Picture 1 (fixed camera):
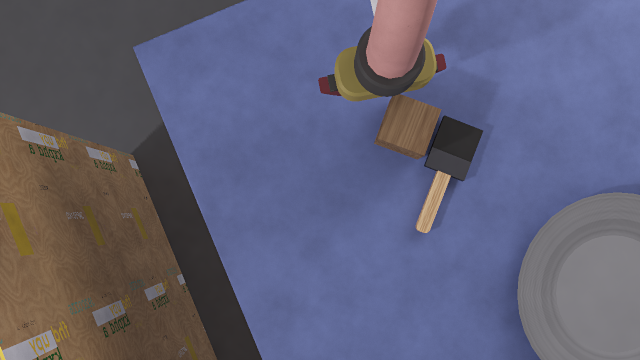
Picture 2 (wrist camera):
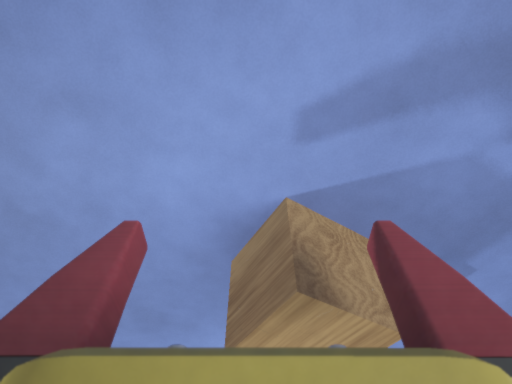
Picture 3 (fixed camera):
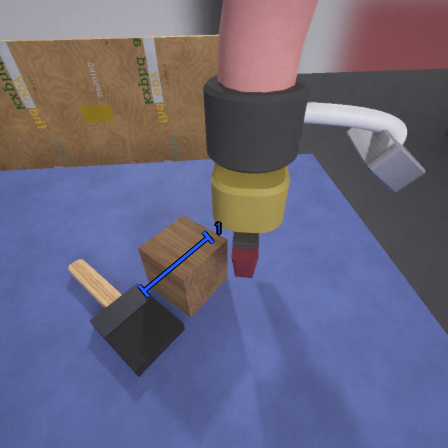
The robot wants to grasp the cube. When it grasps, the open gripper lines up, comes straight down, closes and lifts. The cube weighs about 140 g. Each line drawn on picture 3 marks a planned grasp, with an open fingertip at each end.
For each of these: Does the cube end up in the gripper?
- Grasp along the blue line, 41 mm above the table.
Yes.
